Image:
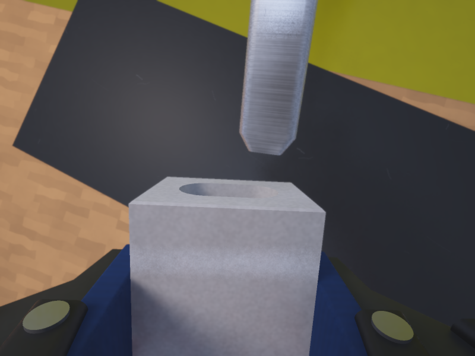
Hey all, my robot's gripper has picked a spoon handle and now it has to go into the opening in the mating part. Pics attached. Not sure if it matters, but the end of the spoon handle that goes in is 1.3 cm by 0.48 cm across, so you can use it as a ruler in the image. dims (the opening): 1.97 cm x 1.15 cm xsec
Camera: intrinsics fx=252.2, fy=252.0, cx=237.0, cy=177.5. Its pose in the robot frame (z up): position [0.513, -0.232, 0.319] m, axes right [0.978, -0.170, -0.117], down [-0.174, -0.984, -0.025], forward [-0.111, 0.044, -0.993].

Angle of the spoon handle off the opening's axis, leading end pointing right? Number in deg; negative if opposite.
-2.5

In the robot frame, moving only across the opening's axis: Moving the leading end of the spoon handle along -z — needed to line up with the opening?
no

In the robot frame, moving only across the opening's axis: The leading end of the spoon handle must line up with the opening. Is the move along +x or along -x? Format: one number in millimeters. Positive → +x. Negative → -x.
-6.6

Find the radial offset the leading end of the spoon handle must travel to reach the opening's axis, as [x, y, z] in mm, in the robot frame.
[-6.6, -0.4, 10.3]

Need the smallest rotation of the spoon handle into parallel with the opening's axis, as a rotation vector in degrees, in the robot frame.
[-7, 1, 3]

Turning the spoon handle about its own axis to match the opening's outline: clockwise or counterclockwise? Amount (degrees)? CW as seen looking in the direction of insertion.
13.1° counterclockwise

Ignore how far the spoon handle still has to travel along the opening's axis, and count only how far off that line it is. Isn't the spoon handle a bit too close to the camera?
No

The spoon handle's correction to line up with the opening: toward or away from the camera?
Toward

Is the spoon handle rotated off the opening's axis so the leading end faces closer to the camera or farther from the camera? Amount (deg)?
7.7° farther
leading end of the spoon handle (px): x=264, y=152
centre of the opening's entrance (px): x=229, y=189
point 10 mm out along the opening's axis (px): x=231, y=139
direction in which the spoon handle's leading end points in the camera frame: [-0.09, 0.95, 0.31]
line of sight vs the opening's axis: 77.2°
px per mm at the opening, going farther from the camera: 1.2
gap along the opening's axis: 7.2 mm
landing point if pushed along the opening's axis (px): x=262, y=182
